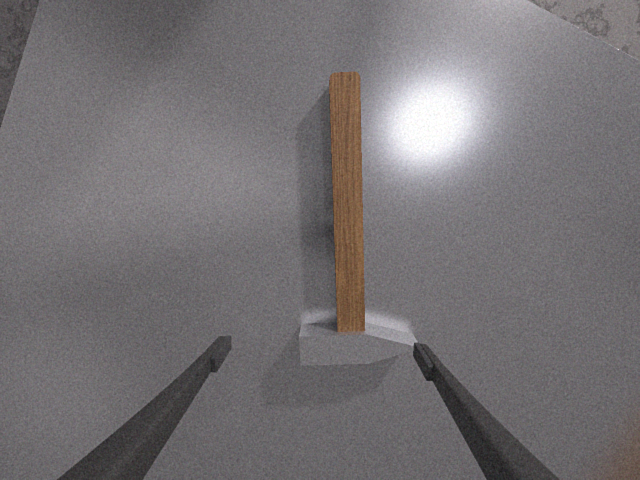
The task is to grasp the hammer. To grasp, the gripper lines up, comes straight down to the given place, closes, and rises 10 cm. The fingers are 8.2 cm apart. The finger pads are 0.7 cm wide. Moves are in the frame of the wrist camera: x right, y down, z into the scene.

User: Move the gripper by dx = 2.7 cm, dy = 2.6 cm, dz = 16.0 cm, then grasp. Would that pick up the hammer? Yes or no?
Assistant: Yes

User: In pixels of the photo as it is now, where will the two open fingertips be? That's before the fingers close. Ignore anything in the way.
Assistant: (306, 313) and (389, 316)

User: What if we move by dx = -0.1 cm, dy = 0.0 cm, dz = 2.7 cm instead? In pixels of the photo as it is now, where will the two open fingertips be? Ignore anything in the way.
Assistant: (243, 325) and (394, 330)

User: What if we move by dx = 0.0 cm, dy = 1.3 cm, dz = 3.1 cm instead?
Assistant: (248, 346) and (395, 352)

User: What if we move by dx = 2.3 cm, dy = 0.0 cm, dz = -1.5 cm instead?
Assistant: (277, 354) and (482, 362)

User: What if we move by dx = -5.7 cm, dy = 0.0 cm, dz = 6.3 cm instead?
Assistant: (173, 309) and (297, 314)

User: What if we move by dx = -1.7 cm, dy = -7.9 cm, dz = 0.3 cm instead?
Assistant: (197, 169) and (374, 174)

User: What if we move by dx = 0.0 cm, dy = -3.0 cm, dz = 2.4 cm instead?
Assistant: (244, 270) and (398, 275)

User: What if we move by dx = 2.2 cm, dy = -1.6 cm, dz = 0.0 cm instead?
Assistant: (279, 307) and (461, 313)
